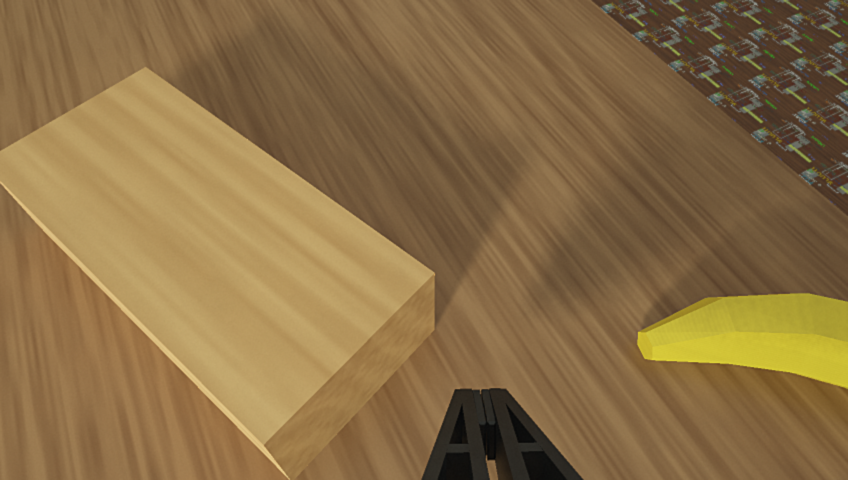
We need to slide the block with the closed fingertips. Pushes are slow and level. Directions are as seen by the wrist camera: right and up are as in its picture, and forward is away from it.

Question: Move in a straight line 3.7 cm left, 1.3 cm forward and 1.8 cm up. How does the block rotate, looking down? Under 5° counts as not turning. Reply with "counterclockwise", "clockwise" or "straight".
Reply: straight

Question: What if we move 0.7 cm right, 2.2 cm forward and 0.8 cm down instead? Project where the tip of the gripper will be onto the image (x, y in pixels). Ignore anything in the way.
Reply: [498, 415]

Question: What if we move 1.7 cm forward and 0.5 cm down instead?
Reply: [474, 407]
